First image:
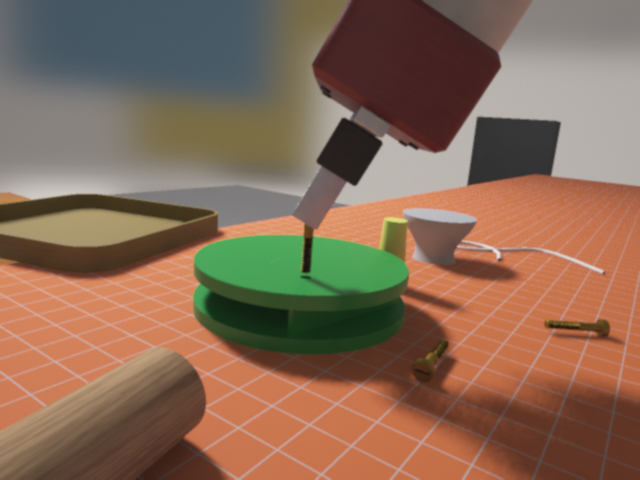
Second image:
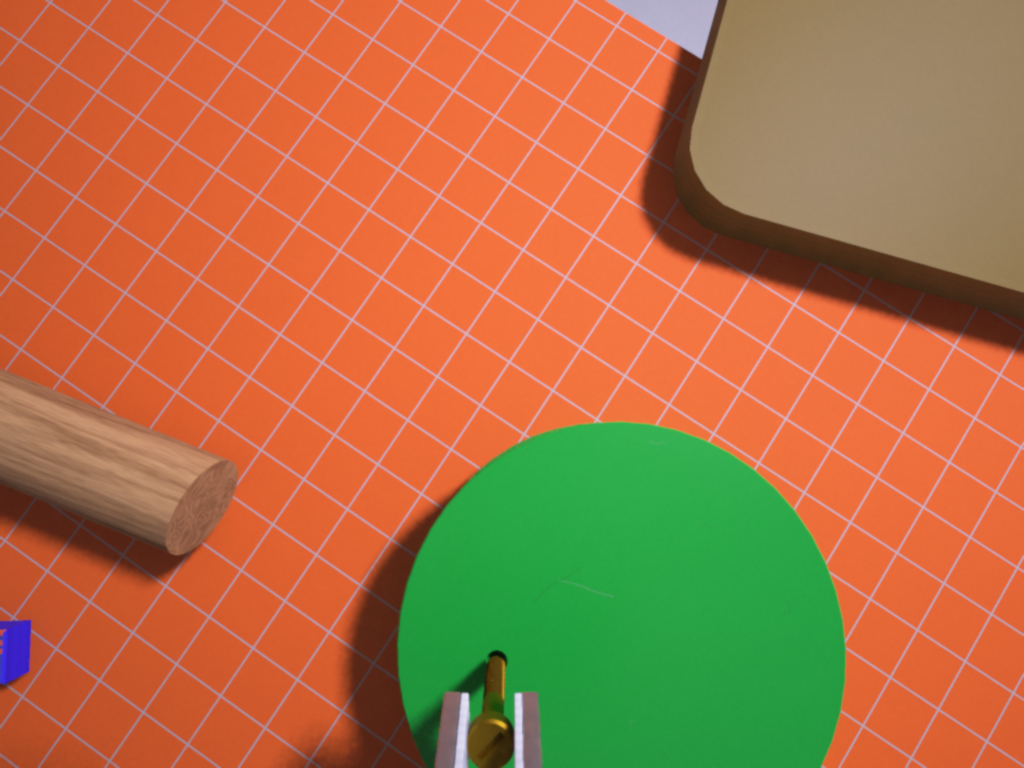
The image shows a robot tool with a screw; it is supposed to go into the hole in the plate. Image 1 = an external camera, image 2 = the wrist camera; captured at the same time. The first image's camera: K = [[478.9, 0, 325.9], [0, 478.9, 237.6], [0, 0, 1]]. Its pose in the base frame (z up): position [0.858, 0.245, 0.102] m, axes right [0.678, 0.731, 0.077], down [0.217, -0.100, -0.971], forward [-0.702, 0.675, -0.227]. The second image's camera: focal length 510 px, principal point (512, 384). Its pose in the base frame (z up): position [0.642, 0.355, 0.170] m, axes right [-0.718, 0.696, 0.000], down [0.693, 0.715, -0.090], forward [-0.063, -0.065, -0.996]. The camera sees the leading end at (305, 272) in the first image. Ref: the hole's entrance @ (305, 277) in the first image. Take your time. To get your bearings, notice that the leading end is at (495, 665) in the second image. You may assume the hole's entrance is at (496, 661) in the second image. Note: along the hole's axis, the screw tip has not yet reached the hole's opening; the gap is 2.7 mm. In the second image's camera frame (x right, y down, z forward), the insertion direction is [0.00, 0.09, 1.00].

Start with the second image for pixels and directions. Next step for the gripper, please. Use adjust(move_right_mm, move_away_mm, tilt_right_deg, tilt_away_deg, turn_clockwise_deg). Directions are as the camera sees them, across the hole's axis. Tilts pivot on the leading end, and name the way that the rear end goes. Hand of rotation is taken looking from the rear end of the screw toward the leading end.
adjust(0.1, 0.1, 0, 0, 0)
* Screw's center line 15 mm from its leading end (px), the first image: (307, 242)
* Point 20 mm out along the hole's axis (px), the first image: (308, 238)
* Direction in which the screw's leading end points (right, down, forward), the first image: [-0.08, 0.97, 0.23]
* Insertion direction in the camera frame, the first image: [-0.08, 0.97, 0.23]
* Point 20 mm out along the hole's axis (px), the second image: (494, 701)
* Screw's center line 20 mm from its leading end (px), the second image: (493, 707)
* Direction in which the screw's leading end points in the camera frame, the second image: [0.00, 0.09, 1.00]
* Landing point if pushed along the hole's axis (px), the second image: (496, 661)
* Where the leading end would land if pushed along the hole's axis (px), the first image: (305, 277)

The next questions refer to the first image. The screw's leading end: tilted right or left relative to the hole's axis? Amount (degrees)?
0°
